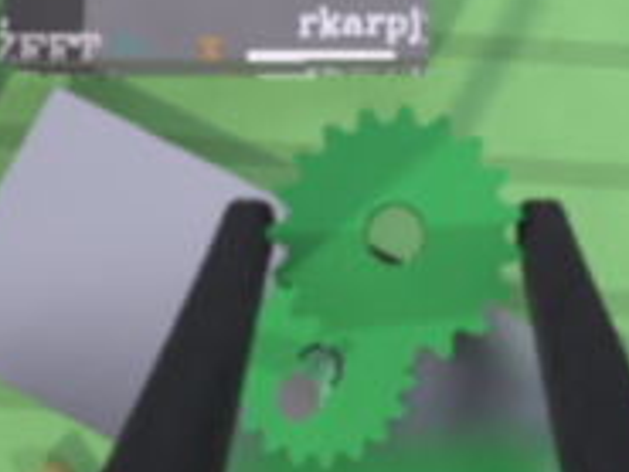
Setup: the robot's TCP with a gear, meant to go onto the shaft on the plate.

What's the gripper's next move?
Move the gear 13.3 mm left and 21.5 mm down in the image. Then push it straight on.
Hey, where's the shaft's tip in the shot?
(297, 397)
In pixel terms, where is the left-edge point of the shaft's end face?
(274, 397)
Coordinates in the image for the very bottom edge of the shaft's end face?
(297, 422)
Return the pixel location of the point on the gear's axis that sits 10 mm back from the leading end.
(395, 233)
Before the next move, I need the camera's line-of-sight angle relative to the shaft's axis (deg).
7.6
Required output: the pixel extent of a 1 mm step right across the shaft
7.4
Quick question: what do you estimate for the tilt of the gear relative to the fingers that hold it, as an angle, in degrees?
27.7
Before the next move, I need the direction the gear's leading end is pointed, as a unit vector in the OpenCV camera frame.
[0.00, 0.25, 0.97]
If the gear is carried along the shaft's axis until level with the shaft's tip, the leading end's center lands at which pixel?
(395, 235)
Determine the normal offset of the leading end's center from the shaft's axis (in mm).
25.2
